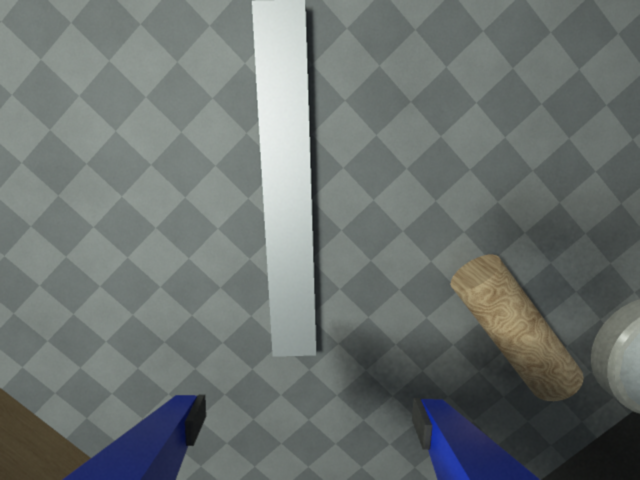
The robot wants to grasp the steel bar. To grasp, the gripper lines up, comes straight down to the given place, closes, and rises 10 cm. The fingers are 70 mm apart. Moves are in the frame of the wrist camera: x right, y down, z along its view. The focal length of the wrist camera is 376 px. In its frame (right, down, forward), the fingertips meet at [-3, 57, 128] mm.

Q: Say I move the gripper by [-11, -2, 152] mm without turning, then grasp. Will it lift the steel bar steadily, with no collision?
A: No.

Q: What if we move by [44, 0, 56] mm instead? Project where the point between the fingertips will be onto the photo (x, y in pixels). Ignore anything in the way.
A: [402, 356]

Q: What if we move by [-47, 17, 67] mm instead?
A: [221, 381]
